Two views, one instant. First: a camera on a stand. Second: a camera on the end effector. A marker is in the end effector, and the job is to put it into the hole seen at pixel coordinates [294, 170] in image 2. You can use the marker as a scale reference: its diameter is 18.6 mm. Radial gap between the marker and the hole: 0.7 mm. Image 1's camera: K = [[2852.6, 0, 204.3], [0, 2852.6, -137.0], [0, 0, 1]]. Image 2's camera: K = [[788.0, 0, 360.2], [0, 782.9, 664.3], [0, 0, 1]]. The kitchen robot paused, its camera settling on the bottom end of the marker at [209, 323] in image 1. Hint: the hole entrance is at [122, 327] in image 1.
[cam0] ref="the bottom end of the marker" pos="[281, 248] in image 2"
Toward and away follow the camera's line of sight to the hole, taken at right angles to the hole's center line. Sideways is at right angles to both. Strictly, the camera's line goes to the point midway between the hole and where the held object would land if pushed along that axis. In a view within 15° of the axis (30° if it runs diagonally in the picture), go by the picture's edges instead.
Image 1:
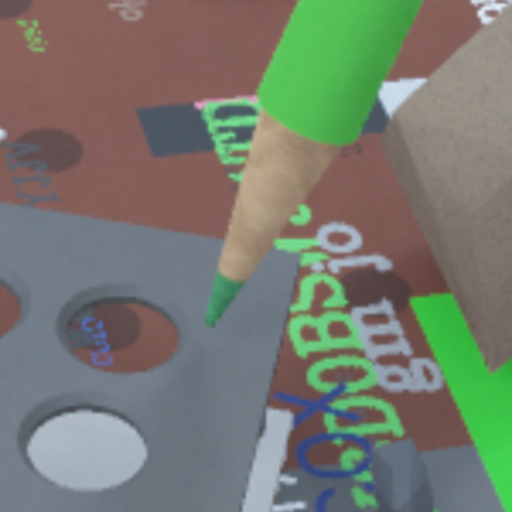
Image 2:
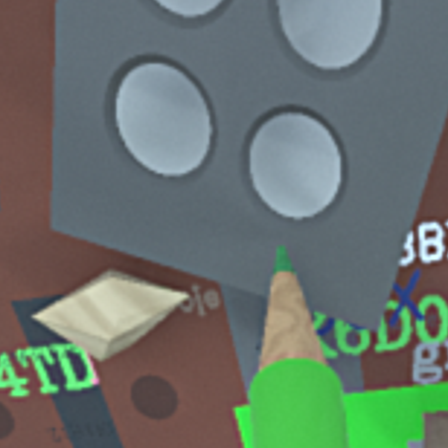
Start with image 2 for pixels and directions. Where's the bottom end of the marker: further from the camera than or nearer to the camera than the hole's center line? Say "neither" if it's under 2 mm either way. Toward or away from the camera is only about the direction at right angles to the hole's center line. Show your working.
Image 2: leading end at [281, 248], hole at [294, 170]
Image 1: leading end at [209, 323], hole at [122, 327]
Let g be the gap along the axis, d the offset away from image 2's camera, and s the offset to the right in image 2
s ≈ 2.6 mm
In image 2 it looks 15.1 mm out along the axis: 0.23 g + 0.97 d - 0.03 s = 15.1
In image 1 it looks 1.4 mm out along the axis: 0.74 g - 0.19 d + 0.64 s = 1.4
Solving: g = 3.5 mm, d = 14.8 mm
So: further
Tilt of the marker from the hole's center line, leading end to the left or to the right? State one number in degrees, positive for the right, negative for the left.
-15
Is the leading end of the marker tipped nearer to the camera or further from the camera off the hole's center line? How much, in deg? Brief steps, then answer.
Leading end at [281, 248]
50 mm back along its center line: [298, 415]
If it were straight, that would be at [254, 336]
The difference has a component of 64.3 px further from the camera
At about 5.02 px/mm, that's 64.3 / 5.02 = 12.8 mm
Its rear end leans asin(12.8 / 50) = 15° that way, so its leading end points nearer to the camera
So: nearer, 15 degrees
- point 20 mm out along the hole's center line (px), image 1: [128, 239]
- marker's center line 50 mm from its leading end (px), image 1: [321, 84]
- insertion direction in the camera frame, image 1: [-0.06, 0.84, 0.54]
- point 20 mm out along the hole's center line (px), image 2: [285, 195]
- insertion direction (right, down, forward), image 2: [0.03, -0.70, 0.72]
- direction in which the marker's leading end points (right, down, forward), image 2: [-0.11, -0.89, 0.44]
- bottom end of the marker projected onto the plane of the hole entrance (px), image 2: [282, 244]
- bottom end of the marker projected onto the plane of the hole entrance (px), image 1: [208, 338]
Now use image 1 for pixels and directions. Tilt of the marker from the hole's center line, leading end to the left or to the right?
left
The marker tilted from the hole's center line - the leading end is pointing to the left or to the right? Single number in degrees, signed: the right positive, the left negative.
-18
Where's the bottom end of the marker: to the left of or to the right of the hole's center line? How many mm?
right, 15.0 mm
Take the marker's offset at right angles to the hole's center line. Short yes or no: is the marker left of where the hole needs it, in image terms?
No
